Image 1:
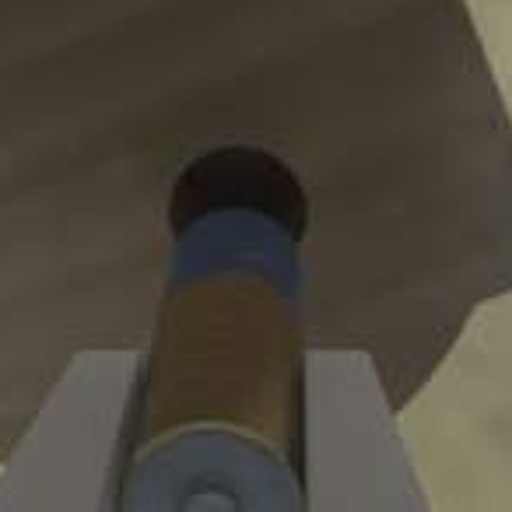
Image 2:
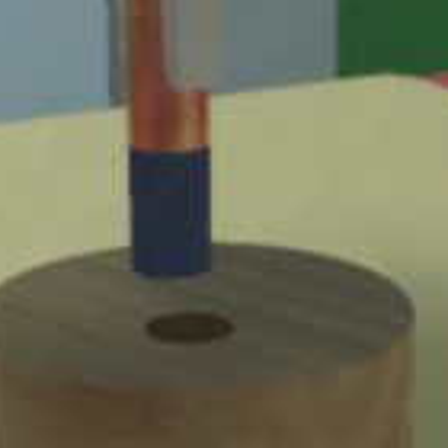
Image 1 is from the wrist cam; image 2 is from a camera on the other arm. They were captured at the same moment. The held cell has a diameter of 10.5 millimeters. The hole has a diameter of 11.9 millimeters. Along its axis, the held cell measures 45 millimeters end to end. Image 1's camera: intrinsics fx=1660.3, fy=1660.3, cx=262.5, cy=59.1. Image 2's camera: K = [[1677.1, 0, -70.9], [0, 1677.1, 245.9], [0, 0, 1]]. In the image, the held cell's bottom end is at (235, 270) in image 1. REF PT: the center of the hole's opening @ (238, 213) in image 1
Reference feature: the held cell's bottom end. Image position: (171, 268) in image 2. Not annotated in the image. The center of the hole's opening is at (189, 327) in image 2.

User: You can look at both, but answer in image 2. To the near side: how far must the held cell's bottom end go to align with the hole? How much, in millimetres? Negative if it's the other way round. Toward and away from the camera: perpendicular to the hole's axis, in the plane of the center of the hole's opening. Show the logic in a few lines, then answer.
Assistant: Image 2: leading end at (171, 268), hole at (189, 327)
Image 1: leading end at (235, 270), hole at (238, 213)
Let g be the gap along the axis, d the offset away from image 2's camera, and s the offset to the right in image 2
s ≈ -2.1 mm
In image 2 it looks 7.7 mm out along the axis: 0.94 g + 0.35 d = 7.7
In image 1 it looks 0.3 mm across the axis (right is positive): -0.96 d + 0.28 s = 0.3
Solving: g = 8.5 mm, d = -0.9 mm
Final answer: -0.9
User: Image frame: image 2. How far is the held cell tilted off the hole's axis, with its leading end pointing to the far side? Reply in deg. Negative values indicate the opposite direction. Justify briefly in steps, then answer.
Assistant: Leading end at (171, 268)
20 mm back along its center line: (167, 118)
If it were straight, that would be at (167, 118)
The difference has a component of 0.0 px to the far side
At about 1.86 px/mm, that's 0.0 / 1.86 = 0.0 mm
Its rear end leans asin(0.0 / 20) = 0° that way
Final answer: 0
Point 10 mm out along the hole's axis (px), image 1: (234, 247)
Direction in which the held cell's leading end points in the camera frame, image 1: [0.02, -0.18, 0.98]
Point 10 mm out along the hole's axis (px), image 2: (187, 255)
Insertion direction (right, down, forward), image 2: [0.07, 0.95, 0.30]
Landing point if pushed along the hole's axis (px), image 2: (173, 330)
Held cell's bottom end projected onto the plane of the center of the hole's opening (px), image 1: (238, 239)
